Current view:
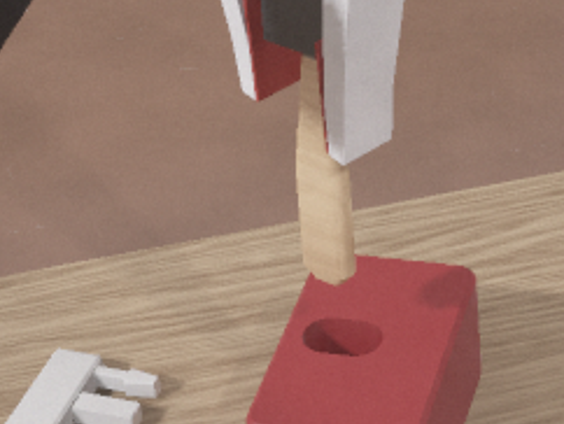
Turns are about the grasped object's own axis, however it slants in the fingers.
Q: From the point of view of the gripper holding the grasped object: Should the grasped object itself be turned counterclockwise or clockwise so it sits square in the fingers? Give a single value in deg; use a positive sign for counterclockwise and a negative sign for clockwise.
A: -16.8
